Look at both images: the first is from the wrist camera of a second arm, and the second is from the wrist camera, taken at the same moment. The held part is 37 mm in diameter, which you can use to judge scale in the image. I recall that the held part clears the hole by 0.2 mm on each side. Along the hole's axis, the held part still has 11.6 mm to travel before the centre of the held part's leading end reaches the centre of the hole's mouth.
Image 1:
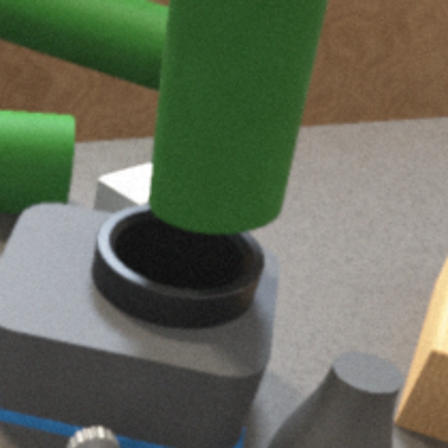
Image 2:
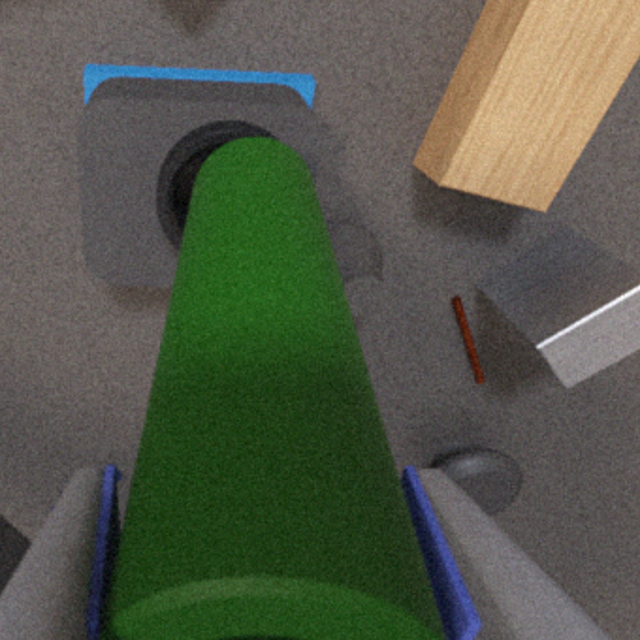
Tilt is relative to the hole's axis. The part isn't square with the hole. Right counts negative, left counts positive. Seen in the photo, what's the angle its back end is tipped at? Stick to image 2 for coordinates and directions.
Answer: 4.8°

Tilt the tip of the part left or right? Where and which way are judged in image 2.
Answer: Left

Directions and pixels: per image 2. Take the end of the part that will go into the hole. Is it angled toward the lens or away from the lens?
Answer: Away from the lens

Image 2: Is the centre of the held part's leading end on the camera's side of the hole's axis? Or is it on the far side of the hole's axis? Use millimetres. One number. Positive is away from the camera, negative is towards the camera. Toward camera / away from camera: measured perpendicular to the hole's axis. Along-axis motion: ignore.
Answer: -5

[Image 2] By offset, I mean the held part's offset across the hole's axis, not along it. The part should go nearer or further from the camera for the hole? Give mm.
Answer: Further, 5 mm.
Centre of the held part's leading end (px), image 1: (214, 201)
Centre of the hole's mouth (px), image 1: (180, 246)
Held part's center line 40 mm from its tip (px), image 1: (238, 50)
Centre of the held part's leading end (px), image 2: (253, 198)
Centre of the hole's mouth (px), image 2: (228, 204)
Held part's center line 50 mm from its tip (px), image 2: (255, 277)
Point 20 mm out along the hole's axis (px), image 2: (233, 231)
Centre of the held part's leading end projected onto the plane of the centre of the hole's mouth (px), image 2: (249, 183)
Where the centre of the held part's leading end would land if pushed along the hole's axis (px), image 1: (204, 237)

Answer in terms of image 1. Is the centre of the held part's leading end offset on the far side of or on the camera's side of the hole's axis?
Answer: Far side

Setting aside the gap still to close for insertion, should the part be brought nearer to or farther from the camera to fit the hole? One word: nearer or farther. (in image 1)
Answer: nearer
